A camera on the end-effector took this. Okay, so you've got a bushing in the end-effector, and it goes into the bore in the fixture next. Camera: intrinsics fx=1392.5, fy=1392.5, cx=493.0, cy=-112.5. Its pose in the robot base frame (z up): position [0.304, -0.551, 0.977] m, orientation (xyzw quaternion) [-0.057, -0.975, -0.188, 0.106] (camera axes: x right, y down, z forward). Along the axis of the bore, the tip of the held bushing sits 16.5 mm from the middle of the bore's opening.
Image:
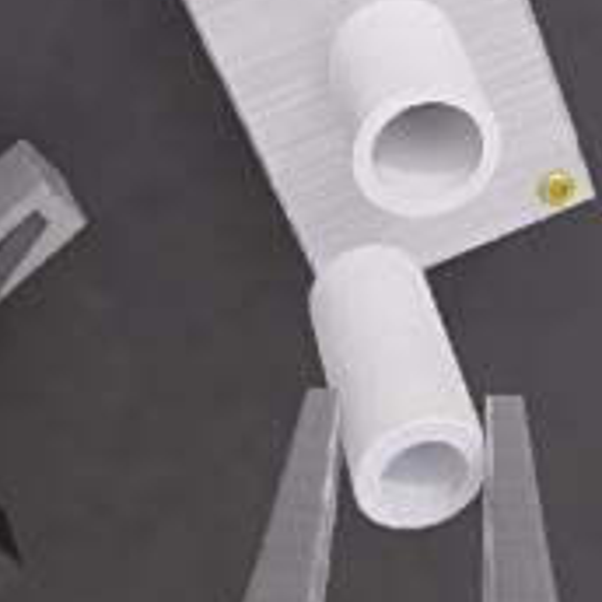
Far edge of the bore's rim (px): [440, 198]
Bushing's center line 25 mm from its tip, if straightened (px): [403, 448]
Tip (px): [367, 294]
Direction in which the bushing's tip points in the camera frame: [-0.27, -0.36, 0.89]
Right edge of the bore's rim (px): [482, 135]

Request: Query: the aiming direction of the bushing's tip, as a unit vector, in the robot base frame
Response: [0.05, -0.01, -1.00]

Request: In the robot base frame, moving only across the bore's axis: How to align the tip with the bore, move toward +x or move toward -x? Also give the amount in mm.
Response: -x, 10.9 mm
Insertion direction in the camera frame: [-0.23, -0.36, 0.91]

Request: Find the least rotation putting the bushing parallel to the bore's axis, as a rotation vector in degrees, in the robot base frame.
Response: [1, 3, 0]
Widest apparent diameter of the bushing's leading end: 118 px
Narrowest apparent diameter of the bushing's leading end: 93 px
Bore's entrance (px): [427, 152]

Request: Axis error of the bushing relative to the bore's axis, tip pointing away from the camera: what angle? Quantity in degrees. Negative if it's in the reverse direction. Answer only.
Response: -1

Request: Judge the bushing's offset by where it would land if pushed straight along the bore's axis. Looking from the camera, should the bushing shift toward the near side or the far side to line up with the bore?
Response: Near side

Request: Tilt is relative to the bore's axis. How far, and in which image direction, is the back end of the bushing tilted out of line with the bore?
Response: 3° to the right
